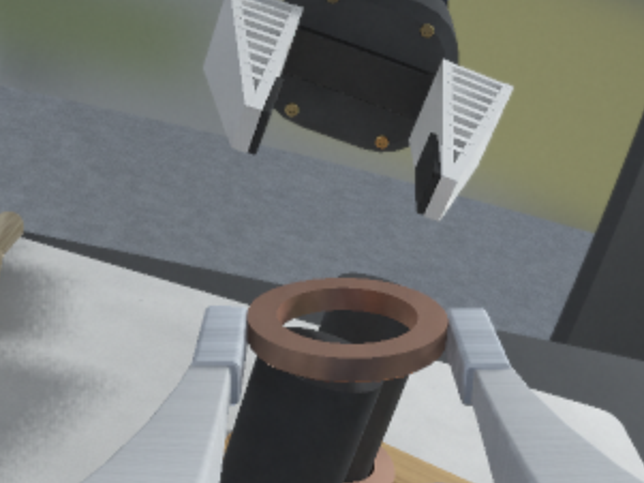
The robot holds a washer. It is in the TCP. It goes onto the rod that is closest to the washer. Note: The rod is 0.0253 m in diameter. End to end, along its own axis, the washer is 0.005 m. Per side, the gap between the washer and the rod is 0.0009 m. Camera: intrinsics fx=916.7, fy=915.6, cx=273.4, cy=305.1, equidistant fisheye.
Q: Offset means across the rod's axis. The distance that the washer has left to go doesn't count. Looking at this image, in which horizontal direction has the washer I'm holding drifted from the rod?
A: To the right.
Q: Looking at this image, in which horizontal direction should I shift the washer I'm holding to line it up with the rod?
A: To the left.
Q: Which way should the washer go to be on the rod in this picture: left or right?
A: left
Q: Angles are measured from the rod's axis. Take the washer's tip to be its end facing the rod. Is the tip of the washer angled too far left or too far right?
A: Too far right
